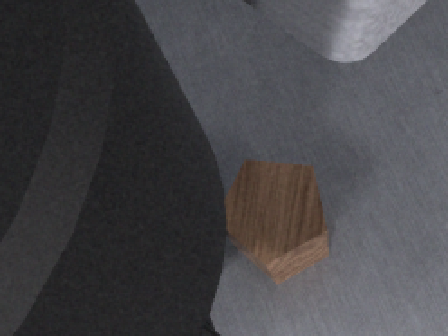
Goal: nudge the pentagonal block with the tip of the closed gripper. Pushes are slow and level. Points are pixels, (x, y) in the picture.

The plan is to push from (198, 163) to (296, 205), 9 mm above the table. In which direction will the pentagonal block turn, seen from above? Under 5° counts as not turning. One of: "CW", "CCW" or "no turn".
CW
